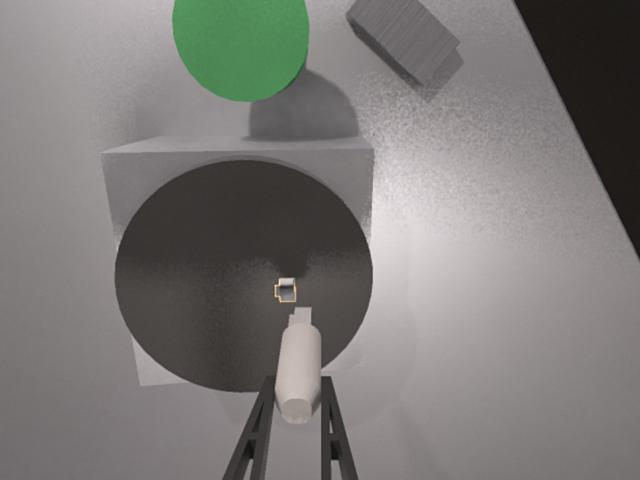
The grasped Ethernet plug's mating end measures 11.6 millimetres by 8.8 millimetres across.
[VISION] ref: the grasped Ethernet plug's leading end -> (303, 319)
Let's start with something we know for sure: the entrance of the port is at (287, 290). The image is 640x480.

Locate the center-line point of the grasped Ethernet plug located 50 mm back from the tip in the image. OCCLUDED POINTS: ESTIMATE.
(296, 409)

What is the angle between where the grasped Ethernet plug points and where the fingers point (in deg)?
0 deg

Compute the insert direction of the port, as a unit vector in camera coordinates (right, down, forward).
[-0.13, -0.33, 0.94]

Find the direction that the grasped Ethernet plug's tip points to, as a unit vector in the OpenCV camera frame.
[0.00, -0.38, 0.93]

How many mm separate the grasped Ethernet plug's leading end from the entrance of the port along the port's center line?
38 mm

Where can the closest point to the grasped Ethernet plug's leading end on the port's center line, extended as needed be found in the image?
(292, 330)

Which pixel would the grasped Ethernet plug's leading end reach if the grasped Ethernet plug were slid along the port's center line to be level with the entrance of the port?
(296, 281)

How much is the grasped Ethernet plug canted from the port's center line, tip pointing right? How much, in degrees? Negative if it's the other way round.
+8

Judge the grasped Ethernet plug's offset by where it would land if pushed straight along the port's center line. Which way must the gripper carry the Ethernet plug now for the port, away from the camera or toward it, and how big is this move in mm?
Away from the camera, 4 mm.

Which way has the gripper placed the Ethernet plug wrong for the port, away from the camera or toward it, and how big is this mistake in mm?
Toward the camera, 4 mm.

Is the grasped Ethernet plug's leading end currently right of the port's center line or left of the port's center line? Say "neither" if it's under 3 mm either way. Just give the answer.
right

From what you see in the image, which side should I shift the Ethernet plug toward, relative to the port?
The left

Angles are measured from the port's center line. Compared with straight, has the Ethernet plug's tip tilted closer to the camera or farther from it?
Closer to the camera.

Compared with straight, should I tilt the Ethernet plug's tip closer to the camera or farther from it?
Farther from the camera.

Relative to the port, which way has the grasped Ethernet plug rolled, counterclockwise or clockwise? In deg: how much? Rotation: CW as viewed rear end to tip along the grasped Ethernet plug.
clockwise, 1 deg

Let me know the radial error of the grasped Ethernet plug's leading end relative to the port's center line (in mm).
7 mm
